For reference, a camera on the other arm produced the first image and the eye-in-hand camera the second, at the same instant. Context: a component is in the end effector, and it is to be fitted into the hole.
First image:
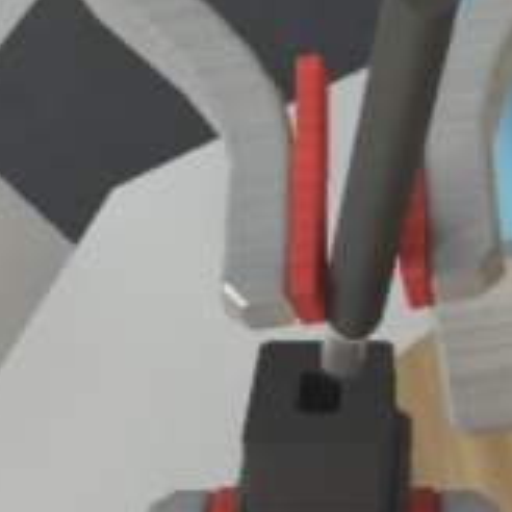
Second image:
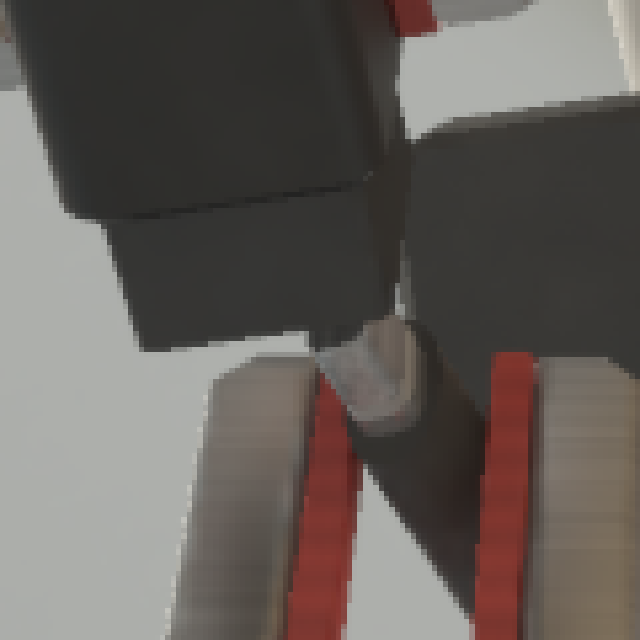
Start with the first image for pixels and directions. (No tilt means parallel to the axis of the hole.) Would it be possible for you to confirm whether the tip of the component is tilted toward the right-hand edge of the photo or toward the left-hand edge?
It is tilted toward the left-hand edge.
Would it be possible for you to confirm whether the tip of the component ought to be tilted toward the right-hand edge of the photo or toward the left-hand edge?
It ought to be tilted toward the right-hand edge.
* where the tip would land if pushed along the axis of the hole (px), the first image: (343, 390)
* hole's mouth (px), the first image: (321, 390)
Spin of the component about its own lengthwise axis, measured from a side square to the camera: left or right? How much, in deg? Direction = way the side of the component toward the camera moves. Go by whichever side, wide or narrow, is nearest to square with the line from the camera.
right, 6°
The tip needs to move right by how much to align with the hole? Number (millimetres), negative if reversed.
-2
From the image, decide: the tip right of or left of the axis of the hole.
right
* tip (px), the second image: (338, 306)
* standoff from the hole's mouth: 4 mm
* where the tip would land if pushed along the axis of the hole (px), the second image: (321, 241)
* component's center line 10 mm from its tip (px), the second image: (415, 425)
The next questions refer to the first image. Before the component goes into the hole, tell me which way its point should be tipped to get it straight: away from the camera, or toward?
Toward
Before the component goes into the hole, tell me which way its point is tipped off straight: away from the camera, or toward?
Away
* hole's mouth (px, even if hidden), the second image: (281, 246)
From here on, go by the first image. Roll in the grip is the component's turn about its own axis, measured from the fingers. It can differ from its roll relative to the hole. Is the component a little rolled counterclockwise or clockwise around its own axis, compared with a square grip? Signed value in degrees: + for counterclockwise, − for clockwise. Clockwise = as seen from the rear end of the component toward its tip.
-4
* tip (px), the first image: (342, 352)
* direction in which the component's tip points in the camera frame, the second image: [-0.33, -0.74, -0.59]
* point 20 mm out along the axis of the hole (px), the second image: (361, 546)
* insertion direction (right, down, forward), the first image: [0.00, 0.88, 0.47]
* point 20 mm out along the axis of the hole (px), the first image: (310, 200)
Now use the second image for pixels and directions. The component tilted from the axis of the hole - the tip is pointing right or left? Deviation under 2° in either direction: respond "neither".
left
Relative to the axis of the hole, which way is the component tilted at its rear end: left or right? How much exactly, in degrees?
right, 14°
